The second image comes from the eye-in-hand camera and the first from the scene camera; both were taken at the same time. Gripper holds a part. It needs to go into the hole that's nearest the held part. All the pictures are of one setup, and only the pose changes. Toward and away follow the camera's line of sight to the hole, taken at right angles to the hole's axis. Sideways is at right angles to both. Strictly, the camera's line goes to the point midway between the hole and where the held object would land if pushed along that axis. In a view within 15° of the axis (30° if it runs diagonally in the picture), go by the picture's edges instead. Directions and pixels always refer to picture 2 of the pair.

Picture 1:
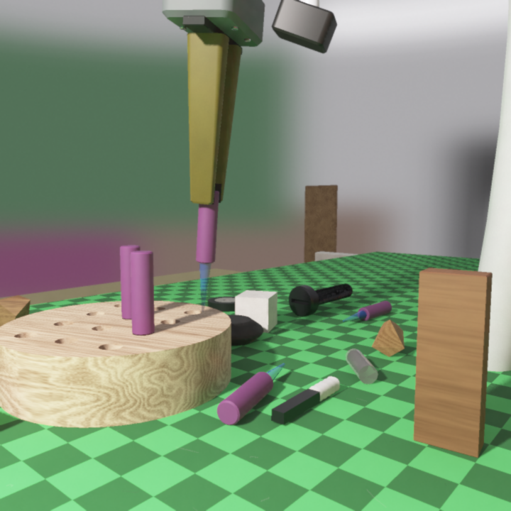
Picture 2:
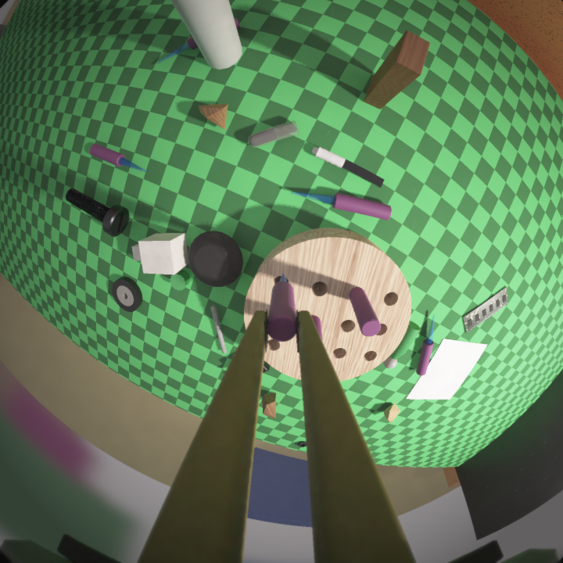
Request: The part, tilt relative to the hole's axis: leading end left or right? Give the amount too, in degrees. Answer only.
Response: 3 degrees left
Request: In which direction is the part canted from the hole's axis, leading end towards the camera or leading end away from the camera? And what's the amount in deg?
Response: 6 degrees away
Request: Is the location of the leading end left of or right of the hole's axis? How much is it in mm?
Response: 0.3 mm right
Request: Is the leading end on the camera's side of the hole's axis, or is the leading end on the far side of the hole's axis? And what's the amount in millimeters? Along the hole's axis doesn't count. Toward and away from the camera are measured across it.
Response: 10.2 mm to the camera's side
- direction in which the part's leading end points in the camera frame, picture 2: [0.00, -0.30, 0.95]

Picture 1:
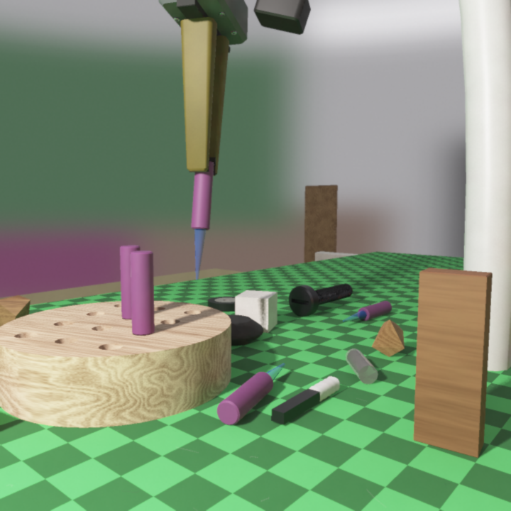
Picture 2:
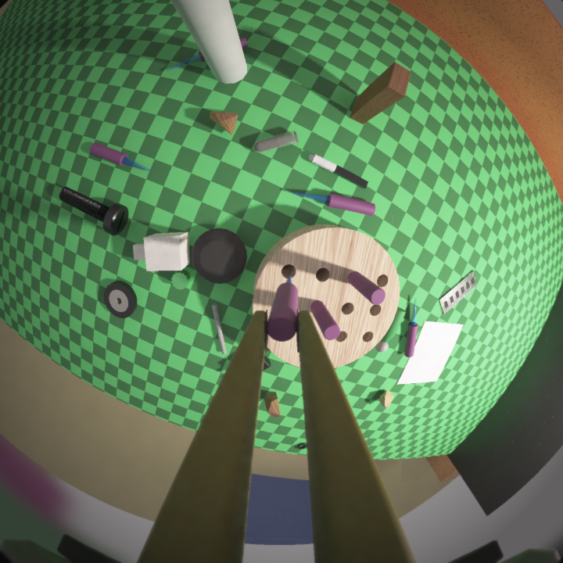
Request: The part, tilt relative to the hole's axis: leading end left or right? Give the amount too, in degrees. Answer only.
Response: 9 degrees right
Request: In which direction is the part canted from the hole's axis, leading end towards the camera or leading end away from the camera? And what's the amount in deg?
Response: 5 degrees away
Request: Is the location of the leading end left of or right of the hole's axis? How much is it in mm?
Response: 0.9 mm left
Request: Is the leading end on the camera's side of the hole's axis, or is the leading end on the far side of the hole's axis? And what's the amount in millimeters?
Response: 3.8 mm to the camera's side
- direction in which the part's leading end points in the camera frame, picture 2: [0.06, -0.28, 0.96]

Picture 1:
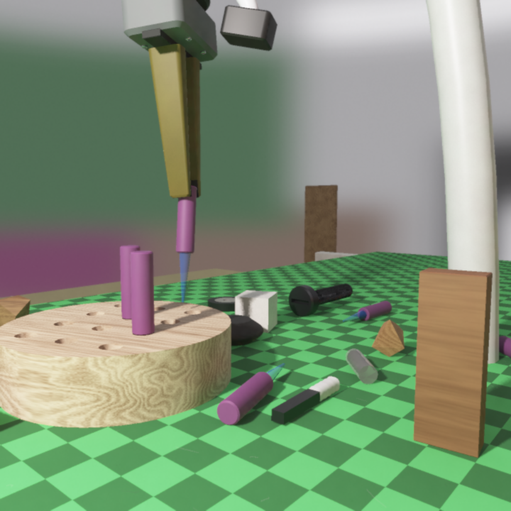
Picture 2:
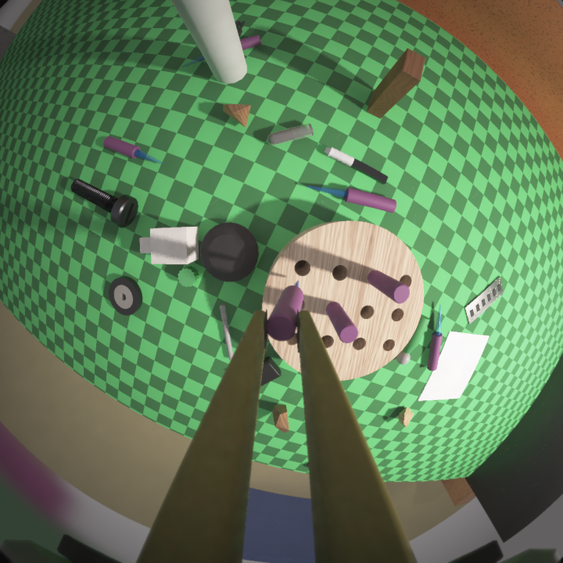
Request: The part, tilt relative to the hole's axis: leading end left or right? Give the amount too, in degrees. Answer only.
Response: 9 degrees right
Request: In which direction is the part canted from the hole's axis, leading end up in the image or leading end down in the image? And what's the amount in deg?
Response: 1 degree up
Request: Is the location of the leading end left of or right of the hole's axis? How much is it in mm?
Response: 4.5 mm left
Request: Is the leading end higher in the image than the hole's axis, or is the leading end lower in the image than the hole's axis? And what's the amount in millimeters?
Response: 10.9 mm lower
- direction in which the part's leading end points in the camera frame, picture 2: [0.14, -0.23, 0.96]

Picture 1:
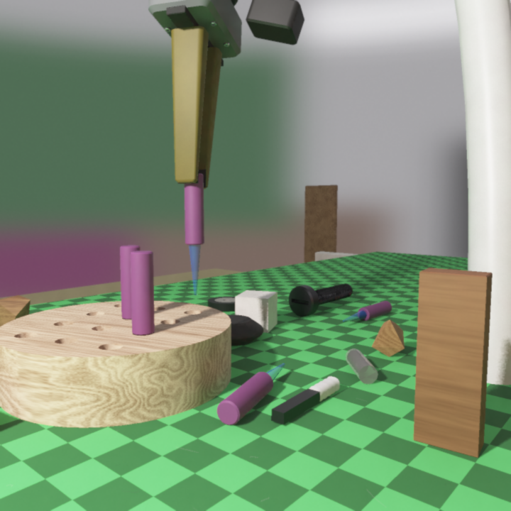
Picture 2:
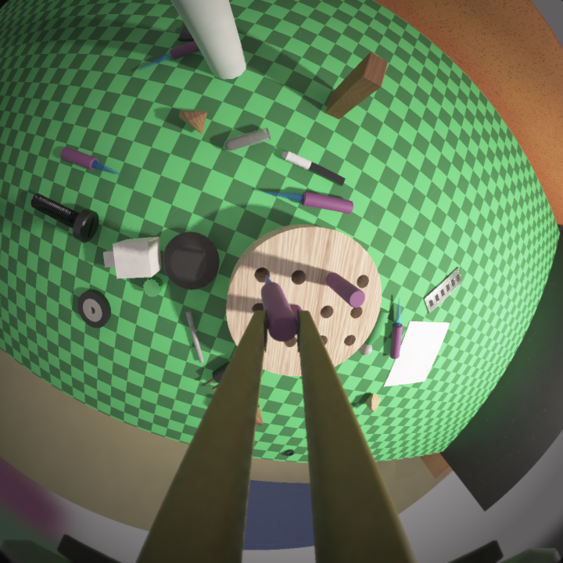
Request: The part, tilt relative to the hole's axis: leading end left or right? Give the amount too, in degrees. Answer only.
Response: 1 degree right
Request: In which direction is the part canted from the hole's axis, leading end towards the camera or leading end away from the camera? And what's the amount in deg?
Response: 0 degrees
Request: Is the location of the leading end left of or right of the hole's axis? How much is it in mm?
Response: 3.3 mm right
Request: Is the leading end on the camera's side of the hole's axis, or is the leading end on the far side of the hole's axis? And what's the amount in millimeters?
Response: 2.7 mm to the camera's side
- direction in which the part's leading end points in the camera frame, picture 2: [-0.16, -0.29, 0.94]

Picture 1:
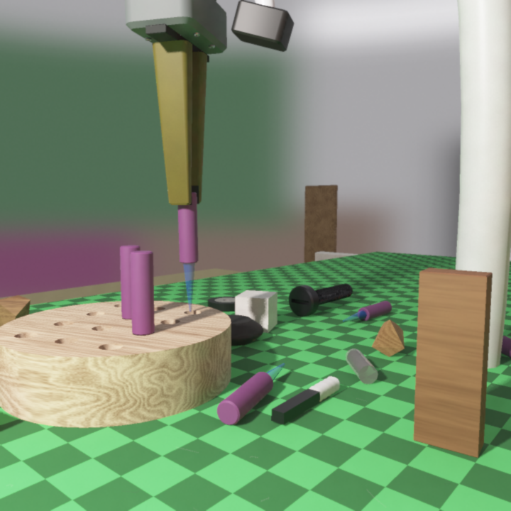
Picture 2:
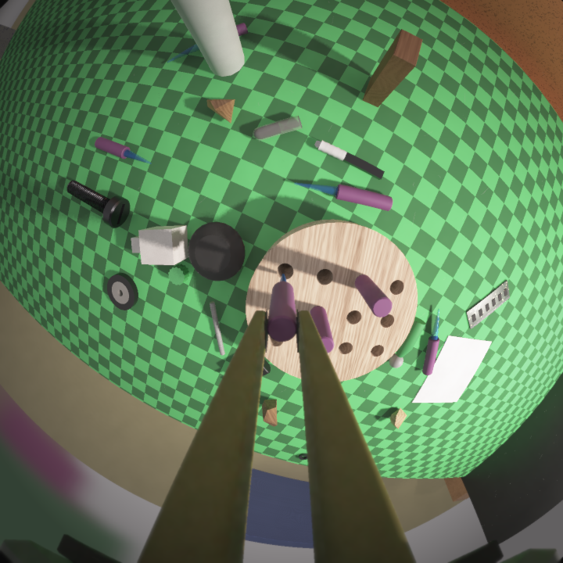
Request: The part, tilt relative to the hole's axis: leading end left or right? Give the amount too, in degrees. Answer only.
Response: 3 degrees left
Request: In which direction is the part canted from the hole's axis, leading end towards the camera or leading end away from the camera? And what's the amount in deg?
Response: 0 degrees
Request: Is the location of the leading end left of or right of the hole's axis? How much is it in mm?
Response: 1.2 mm left
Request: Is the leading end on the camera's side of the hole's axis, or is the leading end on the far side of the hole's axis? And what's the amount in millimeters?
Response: 3.1 mm to the far side
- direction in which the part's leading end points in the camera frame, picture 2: [0.00, -0.30, 0.95]
